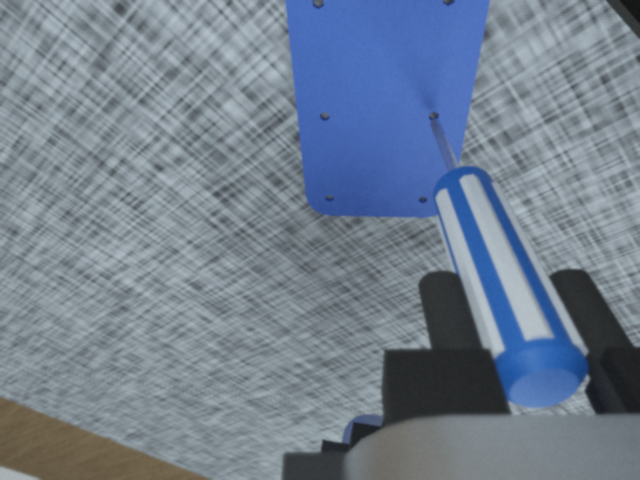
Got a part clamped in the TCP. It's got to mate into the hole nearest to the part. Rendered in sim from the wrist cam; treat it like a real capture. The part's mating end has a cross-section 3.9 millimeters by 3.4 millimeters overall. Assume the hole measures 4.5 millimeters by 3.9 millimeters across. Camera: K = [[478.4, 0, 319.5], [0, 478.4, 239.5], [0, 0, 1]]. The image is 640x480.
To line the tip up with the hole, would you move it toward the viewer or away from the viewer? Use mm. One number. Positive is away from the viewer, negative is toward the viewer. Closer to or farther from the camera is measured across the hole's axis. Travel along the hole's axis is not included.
0.2
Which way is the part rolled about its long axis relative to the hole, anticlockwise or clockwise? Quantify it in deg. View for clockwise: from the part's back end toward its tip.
Hard to tell from this view: probably between 10° clockwise and 19° anticlockwise. A closer look or another angle would help.
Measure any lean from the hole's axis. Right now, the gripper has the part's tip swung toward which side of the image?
Left
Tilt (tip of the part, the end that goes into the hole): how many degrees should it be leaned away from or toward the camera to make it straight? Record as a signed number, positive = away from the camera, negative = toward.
-7°
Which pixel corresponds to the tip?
x=434, y=122
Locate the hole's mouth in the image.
x=433, y=116
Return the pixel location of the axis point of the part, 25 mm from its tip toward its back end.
x=446, y=151
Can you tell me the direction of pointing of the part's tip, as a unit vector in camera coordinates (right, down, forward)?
[0.02, -0.62, 0.79]
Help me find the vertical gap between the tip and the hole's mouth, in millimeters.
4.7
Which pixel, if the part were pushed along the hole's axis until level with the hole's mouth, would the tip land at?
x=433, y=116
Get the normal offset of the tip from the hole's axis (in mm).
0.2
